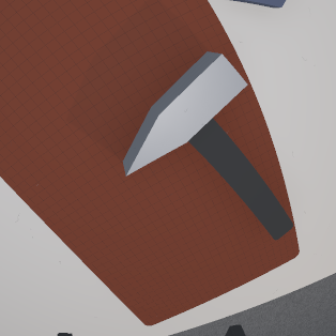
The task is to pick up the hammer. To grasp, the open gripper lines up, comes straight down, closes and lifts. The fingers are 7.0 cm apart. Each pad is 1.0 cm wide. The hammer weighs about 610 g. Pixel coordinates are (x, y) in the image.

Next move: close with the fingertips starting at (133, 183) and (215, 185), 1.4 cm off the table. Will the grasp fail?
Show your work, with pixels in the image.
Way in: clear.
Between the pads: nothing. They close 0.7 cm to the side of it.
Answer: Yes
